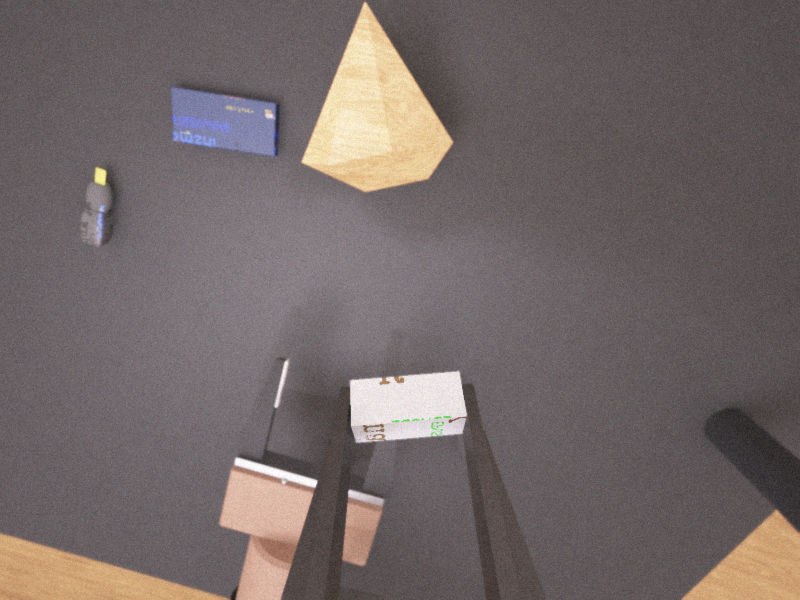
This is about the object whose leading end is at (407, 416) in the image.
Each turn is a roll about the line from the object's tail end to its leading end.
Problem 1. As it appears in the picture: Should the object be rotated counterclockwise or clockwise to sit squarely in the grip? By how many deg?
4° clockwise
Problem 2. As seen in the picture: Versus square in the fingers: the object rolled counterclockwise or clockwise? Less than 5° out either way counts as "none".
none
